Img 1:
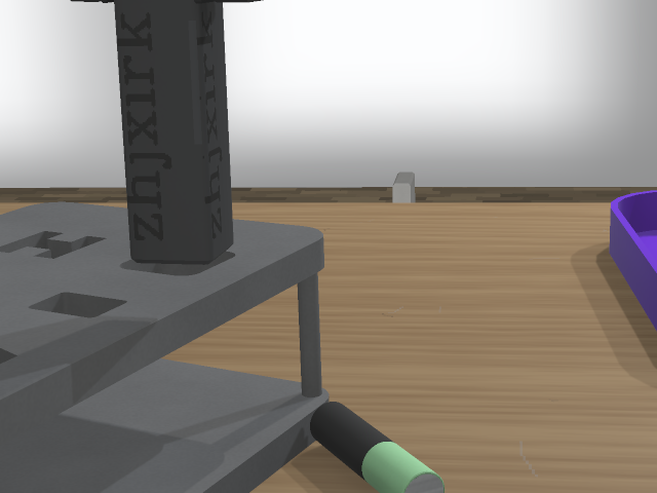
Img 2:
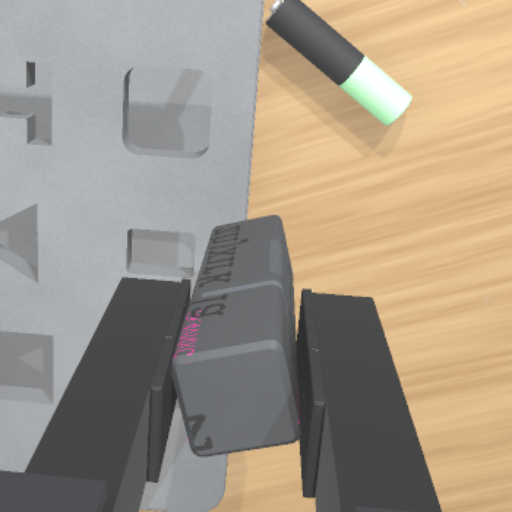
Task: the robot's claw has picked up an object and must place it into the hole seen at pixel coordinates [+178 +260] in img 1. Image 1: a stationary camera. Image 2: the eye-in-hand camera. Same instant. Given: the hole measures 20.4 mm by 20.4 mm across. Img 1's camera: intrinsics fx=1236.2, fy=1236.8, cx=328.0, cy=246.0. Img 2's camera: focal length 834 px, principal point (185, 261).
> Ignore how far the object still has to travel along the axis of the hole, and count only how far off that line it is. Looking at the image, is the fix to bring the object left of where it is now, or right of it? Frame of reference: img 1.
The fix is to bring it left.

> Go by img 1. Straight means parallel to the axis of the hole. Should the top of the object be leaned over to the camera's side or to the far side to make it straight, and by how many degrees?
To the camera's side, 2 degrees.

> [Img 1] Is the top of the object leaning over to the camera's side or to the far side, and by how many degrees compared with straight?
To the far side, 2 degrees.

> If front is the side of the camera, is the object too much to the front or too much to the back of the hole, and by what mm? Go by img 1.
Too much to the front, 36 mm.
